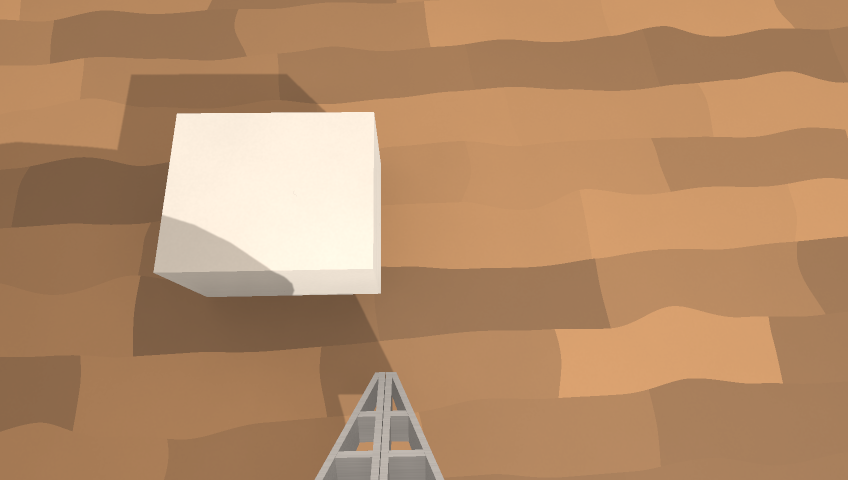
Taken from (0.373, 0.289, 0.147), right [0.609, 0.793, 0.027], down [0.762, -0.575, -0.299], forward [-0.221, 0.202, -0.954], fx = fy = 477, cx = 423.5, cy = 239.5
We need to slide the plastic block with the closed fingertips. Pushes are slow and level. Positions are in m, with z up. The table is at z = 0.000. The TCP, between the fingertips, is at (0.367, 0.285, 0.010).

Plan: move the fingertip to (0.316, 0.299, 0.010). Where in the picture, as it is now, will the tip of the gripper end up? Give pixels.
(324, 212)

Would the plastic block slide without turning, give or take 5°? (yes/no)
no
